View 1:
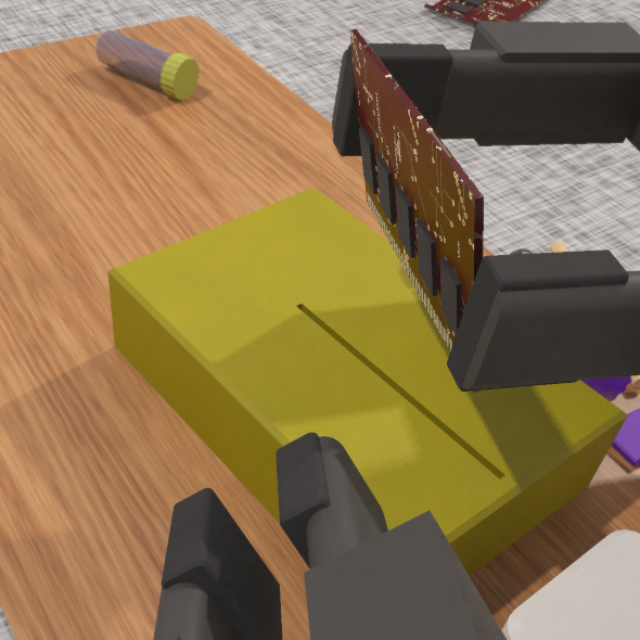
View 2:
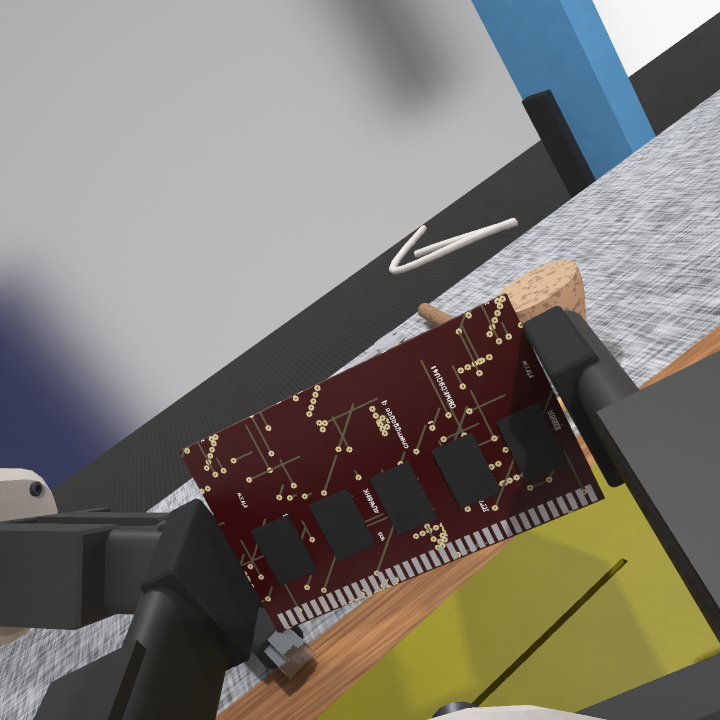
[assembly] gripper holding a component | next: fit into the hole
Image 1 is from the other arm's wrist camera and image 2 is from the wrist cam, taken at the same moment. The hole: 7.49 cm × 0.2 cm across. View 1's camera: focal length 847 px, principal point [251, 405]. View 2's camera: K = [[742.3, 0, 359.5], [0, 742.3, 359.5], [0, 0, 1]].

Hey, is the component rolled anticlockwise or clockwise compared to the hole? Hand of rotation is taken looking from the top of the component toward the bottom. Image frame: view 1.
clockwise
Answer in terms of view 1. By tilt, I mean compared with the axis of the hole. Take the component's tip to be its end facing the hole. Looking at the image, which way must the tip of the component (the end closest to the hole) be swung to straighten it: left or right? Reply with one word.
left
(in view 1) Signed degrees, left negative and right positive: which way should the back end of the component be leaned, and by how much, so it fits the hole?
+13.2°
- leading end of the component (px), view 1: [416, 284]
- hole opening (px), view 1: [391, 383]
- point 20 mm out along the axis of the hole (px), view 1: [406, 325]
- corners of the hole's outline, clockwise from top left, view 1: [298, 308], [304, 305], [501, 472], [496, 475]
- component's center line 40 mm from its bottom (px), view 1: [407, 123]
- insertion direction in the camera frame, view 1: [-0.05, 0.68, 0.73]
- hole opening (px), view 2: [508, 672]
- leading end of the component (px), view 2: [434, 567]
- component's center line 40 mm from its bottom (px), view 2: [346, 397]
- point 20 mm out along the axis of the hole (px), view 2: [464, 609]
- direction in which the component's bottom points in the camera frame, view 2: [0.45, 0.89, 0.11]
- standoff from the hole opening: 0.0326 m
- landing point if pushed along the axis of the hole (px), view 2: [508, 672]
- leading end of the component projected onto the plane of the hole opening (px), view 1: [391, 383]
